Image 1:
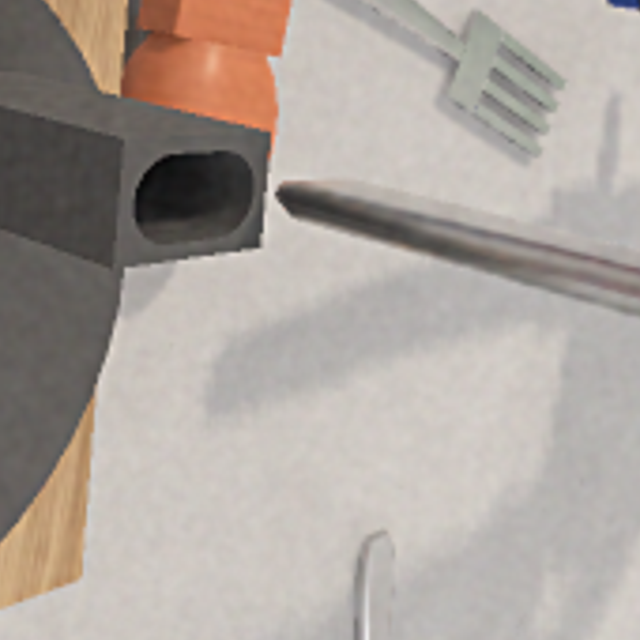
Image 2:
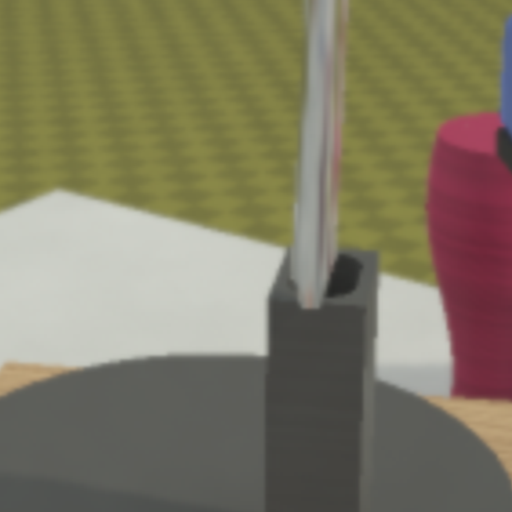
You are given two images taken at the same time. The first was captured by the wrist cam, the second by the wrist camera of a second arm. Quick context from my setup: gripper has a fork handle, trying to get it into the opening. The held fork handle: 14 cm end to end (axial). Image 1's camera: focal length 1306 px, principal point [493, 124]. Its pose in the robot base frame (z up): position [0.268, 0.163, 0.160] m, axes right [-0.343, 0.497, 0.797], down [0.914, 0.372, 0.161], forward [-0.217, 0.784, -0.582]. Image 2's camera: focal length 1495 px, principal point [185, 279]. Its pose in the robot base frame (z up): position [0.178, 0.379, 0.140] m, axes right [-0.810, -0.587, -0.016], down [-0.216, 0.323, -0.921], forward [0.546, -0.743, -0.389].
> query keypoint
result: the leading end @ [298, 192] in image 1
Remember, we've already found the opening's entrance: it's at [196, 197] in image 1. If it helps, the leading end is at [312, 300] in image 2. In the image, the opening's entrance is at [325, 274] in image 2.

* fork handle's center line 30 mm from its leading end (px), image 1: [550, 259]
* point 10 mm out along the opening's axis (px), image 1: [277, 220]
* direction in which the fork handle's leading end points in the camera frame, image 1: [-0.76, -0.14, 0.64]
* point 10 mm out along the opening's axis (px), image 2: [327, 192]
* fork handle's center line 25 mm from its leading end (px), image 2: [323, 71]
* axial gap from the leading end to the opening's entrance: 1.5 mm
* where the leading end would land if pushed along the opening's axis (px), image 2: [311, 313]
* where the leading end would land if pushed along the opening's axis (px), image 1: [287, 189]
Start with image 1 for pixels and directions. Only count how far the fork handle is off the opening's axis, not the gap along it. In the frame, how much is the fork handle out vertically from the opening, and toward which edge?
2.9 mm, toward the top edge
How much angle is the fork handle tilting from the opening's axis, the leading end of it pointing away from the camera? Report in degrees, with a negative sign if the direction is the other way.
4
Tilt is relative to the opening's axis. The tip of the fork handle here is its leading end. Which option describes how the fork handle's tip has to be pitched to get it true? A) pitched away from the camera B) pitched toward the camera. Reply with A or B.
B
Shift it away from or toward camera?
Toward
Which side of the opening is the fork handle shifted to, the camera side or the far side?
The far side, 10.6 mm.
